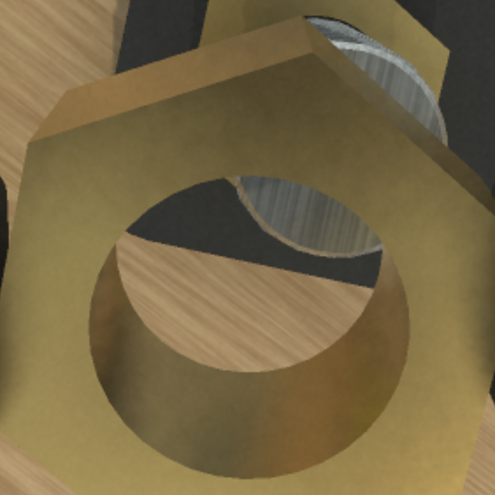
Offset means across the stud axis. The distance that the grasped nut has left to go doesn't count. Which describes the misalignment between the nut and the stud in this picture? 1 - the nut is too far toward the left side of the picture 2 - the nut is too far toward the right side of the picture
1
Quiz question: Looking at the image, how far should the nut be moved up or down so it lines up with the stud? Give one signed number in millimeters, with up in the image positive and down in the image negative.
+6.6 mm
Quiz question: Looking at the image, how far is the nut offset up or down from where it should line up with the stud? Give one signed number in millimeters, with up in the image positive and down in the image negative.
-6.6 mm
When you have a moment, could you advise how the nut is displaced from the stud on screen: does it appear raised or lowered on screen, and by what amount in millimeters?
Lowered, 6.6 mm
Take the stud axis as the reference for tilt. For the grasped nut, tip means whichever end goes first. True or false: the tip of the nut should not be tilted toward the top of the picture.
True
